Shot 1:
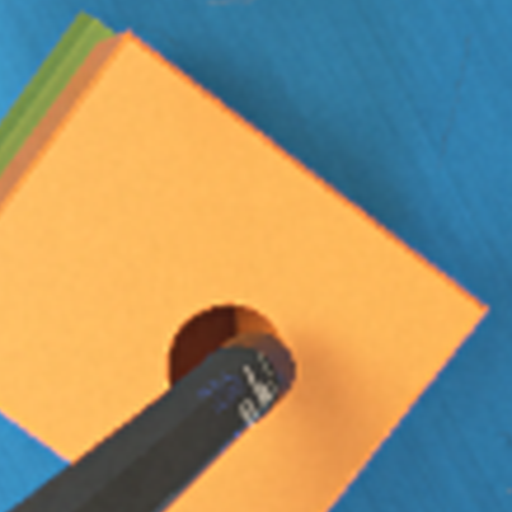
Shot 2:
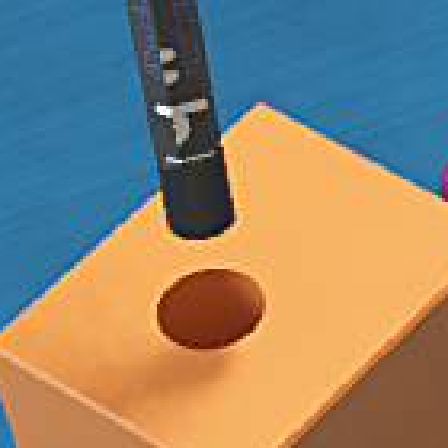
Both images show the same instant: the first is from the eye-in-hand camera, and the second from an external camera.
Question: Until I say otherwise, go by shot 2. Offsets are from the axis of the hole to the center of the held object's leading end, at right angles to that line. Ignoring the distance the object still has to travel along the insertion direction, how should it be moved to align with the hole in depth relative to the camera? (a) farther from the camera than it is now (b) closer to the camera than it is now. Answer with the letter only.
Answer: a
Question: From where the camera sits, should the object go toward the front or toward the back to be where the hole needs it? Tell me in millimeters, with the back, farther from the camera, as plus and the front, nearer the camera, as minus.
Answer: +1.5 mm
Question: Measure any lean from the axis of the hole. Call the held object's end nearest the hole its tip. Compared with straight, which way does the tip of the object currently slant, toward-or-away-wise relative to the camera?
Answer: Toward the camera
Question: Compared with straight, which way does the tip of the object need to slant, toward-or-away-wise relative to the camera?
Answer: Away from the camera
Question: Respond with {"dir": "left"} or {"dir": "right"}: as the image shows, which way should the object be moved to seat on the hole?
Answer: {"dir": "left"}
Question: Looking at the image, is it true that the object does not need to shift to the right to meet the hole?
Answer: Yes
